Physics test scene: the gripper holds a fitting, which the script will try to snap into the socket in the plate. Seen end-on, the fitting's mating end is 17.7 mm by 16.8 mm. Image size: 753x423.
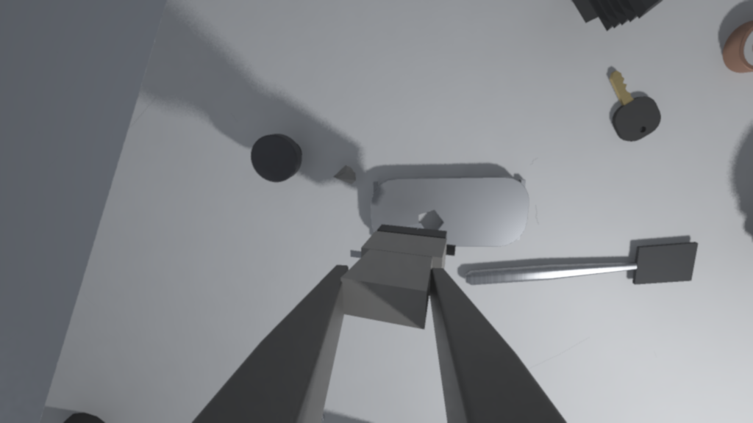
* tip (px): (415, 235)
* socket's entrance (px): (429, 222)
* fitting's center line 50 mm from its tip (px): (398, 270)
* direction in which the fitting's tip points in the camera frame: [0.29, -0.28, 0.91]
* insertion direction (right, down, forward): [0.06, -0.29, 0.95]
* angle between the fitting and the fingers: 13.7 deg
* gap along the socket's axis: 25.8 mm
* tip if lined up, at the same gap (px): (433, 235)
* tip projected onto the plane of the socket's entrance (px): (413, 222)

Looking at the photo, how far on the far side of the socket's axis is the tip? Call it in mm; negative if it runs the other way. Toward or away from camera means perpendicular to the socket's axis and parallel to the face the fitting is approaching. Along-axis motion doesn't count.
-2.8

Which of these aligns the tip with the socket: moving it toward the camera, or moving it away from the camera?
away

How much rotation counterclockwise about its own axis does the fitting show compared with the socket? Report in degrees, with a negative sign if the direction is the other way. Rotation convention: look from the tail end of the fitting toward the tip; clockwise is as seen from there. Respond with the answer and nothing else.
-2.0

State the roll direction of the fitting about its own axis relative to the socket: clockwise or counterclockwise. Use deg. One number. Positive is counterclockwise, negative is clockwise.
-2.0

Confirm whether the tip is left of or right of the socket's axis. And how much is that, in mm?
left, 11.0 mm

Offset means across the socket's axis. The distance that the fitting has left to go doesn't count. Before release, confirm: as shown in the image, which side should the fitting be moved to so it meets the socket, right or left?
Right

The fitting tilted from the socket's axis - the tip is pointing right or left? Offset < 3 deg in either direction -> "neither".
right
